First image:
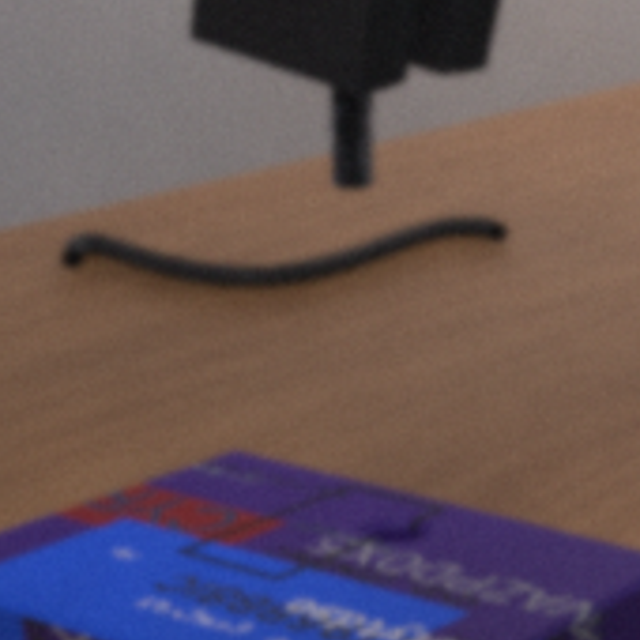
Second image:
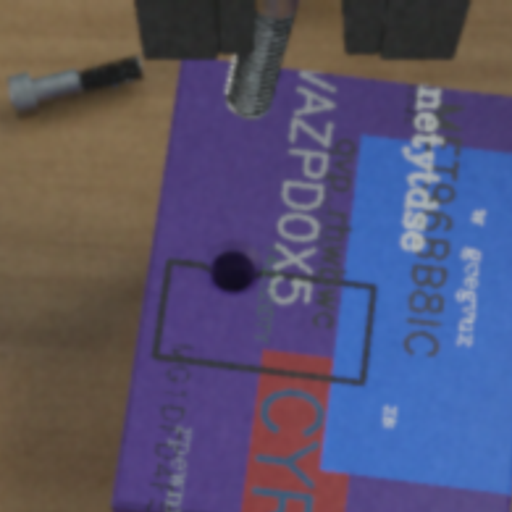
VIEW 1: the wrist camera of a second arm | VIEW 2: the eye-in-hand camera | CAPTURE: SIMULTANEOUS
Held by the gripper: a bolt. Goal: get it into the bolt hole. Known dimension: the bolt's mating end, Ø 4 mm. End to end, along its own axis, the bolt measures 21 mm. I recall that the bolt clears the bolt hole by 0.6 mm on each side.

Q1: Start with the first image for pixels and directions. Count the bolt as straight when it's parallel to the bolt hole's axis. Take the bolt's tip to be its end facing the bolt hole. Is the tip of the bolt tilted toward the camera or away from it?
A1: away

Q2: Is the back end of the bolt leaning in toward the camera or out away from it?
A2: toward

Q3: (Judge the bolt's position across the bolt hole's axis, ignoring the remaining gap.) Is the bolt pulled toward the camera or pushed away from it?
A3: pushed
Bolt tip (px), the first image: (353, 183)
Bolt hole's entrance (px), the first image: (396, 529)
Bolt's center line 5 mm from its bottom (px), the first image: (352, 131)
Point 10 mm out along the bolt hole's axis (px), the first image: (395, 428)
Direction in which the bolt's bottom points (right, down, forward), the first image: [-0.06, 0.89, 0.45]
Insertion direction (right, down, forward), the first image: [-0.03, 0.96, 0.27]
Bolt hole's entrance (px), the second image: (232, 267)
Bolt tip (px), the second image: (248, 100)
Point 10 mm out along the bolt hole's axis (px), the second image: (233, 217)
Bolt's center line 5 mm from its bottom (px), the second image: (259, 52)
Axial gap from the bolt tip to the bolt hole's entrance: 33 mm
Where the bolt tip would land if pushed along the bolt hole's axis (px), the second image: (242, 297)
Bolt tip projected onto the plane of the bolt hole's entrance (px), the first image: (357, 526)

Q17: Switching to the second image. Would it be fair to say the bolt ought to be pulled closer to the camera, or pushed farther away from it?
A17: pushed

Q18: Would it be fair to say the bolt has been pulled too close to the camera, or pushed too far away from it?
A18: pulled
